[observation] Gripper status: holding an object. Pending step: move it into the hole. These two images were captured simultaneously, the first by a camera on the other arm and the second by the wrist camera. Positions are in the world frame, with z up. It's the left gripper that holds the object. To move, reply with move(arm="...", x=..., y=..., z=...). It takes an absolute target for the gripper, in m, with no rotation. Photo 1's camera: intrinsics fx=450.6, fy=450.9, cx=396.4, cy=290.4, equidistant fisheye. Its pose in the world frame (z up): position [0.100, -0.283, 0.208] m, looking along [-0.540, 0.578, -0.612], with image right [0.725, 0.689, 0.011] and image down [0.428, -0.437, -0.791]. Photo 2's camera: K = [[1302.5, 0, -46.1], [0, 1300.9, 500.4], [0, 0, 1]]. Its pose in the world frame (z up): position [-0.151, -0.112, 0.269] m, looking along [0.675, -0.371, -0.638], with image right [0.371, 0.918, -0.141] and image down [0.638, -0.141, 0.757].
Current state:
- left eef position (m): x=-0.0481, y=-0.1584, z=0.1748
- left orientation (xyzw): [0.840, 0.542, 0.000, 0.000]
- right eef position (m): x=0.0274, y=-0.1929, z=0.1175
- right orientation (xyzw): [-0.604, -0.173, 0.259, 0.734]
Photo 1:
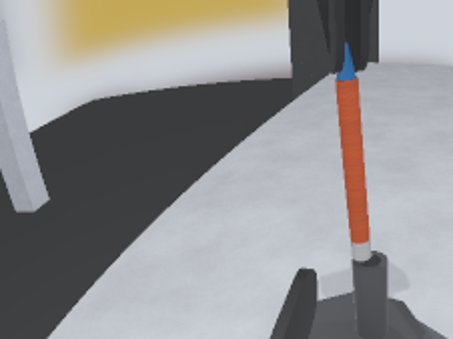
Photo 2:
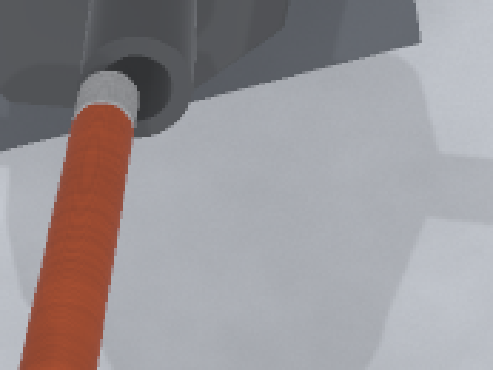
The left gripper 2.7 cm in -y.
move(arm="left", x=-0.0481, y=-0.1854, z=0.1748)
